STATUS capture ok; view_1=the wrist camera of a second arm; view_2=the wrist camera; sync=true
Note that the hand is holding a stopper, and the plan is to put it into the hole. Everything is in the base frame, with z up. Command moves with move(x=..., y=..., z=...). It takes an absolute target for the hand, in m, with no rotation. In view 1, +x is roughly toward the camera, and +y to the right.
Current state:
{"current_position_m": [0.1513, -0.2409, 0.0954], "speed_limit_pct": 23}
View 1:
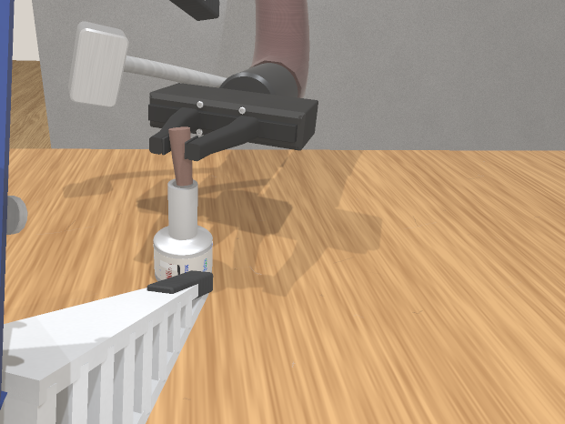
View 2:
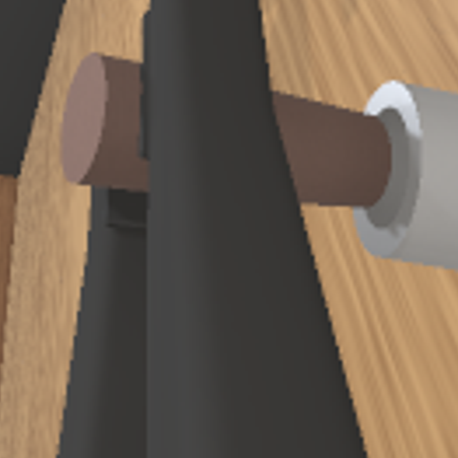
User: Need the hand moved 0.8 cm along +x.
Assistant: move(x=0.1593, y=-0.2409, z=0.0954)
